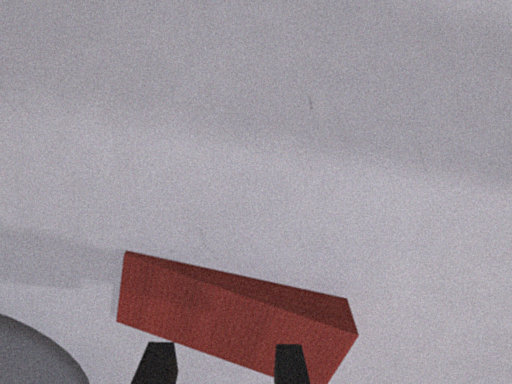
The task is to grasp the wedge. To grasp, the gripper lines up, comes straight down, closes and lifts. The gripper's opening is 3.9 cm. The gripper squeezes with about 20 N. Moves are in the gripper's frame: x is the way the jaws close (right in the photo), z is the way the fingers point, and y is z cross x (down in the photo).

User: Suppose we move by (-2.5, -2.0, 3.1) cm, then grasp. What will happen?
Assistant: A finger hits the wedge on the way in.

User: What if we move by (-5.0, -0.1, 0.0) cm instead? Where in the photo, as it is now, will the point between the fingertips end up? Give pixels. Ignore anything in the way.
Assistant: (98, 353)

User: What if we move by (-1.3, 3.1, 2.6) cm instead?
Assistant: (205, 349)

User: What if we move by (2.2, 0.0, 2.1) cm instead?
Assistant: (278, 316)

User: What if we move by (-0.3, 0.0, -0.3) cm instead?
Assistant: (217, 364)
